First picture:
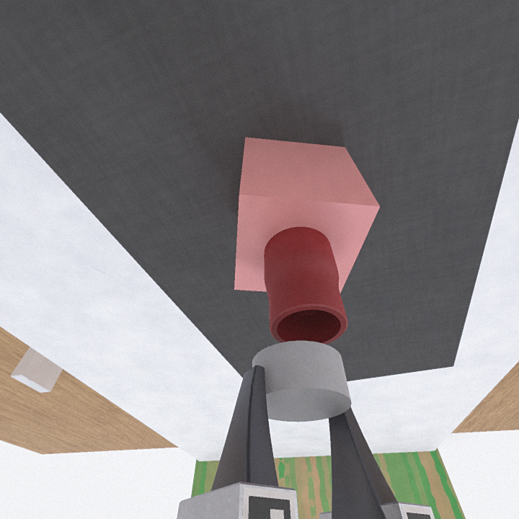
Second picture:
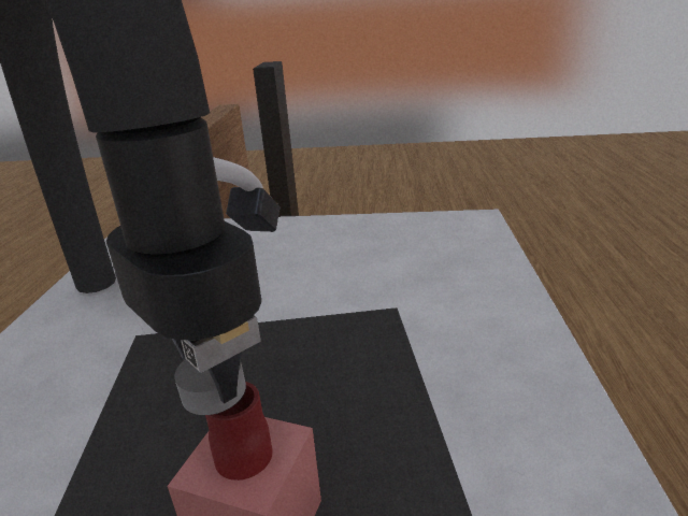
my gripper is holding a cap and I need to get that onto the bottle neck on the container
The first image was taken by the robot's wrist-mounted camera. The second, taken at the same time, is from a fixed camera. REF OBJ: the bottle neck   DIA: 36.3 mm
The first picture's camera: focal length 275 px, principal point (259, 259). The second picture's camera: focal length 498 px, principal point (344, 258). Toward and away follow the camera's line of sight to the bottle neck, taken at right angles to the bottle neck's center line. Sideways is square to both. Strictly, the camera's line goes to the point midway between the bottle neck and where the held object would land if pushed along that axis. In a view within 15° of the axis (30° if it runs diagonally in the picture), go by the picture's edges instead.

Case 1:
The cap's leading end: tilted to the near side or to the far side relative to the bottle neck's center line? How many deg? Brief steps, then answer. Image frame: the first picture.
Leading end at (296, 362)
10 mm back along its center line: (298, 385)
If it were straight, that would be at (298, 385)
The difference has a component of 0.2 px to the far side
At about 0.98 px/mm, that's 0.2 / 0.98 = 0.2 mm
Its rear end leans asin(0.2 / 10) = 1° that way, so its leading end points to the near side
Answer: 1° to the near side
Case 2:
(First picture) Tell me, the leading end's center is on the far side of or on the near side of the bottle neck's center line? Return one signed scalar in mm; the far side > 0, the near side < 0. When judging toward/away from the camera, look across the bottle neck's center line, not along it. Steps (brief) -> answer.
The first picture: leading end at (296, 362), bottle neck at (308, 328)
The second picture: leading end at (214, 391), bottle neck at (231, 398)
Let g be the gap along the axis, d the offset away from the first picture's camera, and s the offset to the right in the first picture
s ≈ -7.3 mm
In the first picture it looks 14.1 mm out along the axis: 0.85 g + 0.53 d + 0.02 s = 14.1
In the second picture it looks 7.4 mm out along the axis: 0.75 g - 0.6 d - 0.26 s = 7.4
Solving: g = 12.6 mm, d = 6.6 mm
Answer: +6.6
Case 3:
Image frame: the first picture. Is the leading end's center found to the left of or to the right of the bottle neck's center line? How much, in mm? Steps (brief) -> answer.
Leading end at (296, 362), bottle neck at (308, 328)
Gap along the axis ≈ 12.6 mm
Pushed straight on, it lands at (294, 337)
Its miss has a component of 15.5 px left
Scale that way ≈ 2.11 px/mm
Offset = 15.5 / 2.11 = 7.3 mm
Answer: 7.3 mm left
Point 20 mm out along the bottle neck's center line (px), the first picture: (314, 370)
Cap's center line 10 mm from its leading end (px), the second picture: (210, 379)
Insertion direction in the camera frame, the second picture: [0.06, 0.89, 0.46]
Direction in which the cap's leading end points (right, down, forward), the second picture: [0.07, 0.87, 0.48]
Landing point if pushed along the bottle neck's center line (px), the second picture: (217, 406)
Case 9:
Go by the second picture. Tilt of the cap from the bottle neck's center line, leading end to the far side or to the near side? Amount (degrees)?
1° to the far side
